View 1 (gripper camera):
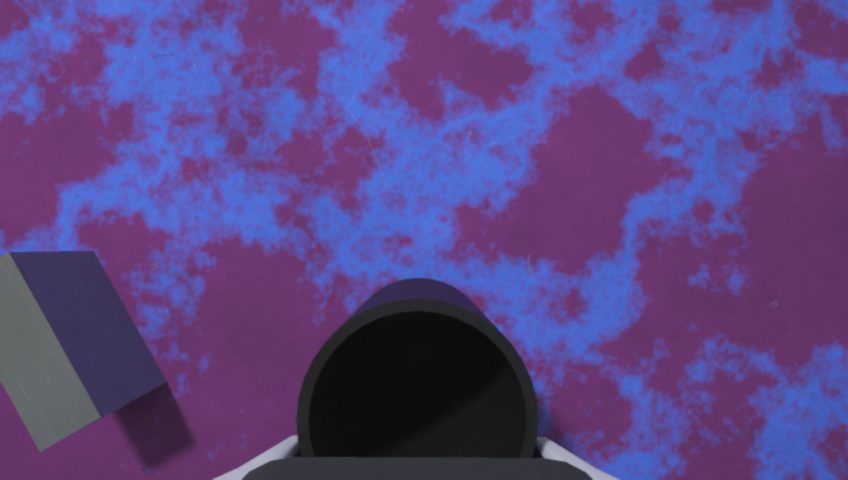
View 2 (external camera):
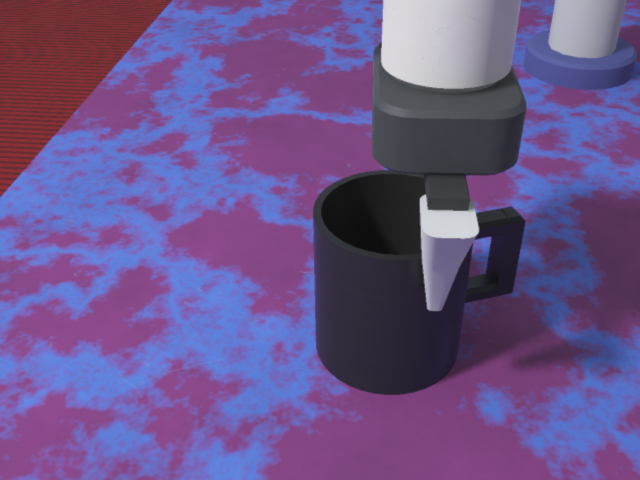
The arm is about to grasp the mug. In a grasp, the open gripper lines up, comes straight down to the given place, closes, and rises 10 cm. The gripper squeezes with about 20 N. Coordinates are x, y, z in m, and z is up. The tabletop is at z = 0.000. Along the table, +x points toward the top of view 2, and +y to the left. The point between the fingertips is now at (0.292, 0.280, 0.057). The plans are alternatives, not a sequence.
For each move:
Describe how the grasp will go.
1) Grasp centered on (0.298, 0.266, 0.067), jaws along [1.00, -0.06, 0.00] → A finger catches its edge, and pushes it aside.
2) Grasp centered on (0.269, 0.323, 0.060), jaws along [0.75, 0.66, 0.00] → A finger catches its edge, and pushes it aside.
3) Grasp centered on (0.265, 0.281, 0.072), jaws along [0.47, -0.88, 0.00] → It slips out as the fingers close.
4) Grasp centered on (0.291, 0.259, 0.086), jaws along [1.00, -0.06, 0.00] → The fingers miss it, and close on air.
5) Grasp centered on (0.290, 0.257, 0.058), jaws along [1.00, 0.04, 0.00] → It's held firmly, and lifts cleanly.
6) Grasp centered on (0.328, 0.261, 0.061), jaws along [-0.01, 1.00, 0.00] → A finger hits the mug on the way in.
